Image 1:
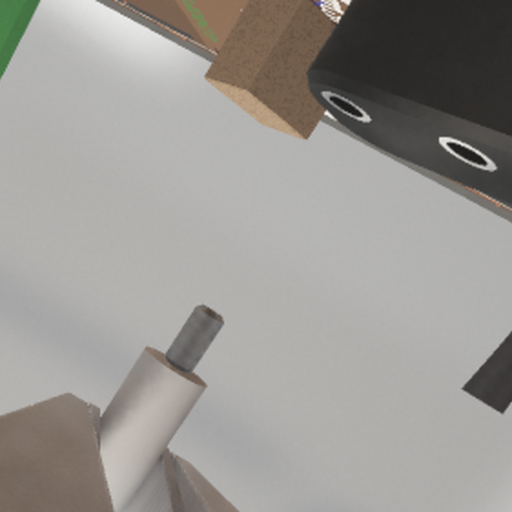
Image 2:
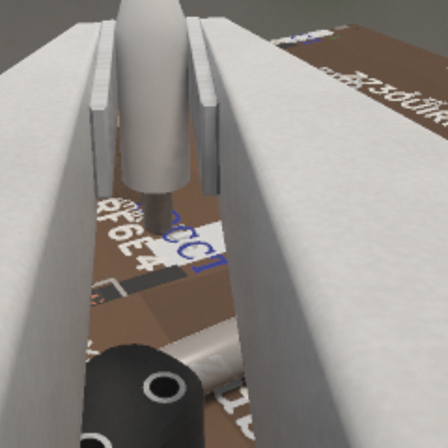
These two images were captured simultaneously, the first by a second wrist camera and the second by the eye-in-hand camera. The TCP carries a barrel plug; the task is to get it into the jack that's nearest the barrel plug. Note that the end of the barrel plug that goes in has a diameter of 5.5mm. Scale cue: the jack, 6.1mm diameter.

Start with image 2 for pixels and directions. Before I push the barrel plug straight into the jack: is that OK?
Yes. It's lined up and straight, so push it straight in.
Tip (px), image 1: (212, 310)
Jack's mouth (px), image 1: (346, 106)
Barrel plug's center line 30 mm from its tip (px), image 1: (117, 456)
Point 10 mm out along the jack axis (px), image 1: (306, 166)
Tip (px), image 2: (158, 229)
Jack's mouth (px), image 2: (164, 387)
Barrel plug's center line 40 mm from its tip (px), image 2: (150, 24)
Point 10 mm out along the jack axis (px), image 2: (162, 345)
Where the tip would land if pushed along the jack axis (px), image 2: (164, 387)
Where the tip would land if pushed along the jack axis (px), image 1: (346, 106)
